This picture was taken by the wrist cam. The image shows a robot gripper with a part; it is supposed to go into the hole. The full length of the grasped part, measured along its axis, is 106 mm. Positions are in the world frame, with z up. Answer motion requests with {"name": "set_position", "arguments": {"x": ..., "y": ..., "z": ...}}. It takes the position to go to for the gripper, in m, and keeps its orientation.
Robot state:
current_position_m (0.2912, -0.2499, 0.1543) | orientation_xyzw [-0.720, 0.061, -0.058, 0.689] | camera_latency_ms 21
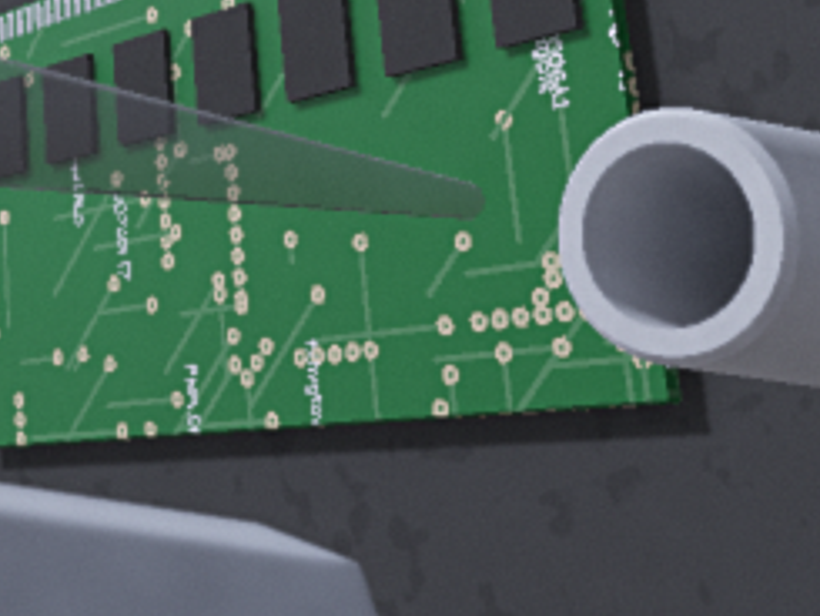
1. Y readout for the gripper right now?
-0.2499

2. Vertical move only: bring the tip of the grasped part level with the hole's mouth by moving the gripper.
{"name": "set_position", "arguments": {"x": 0.2912, "y": -0.2499, "z": 0.1429}}

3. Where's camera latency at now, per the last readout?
21 ms
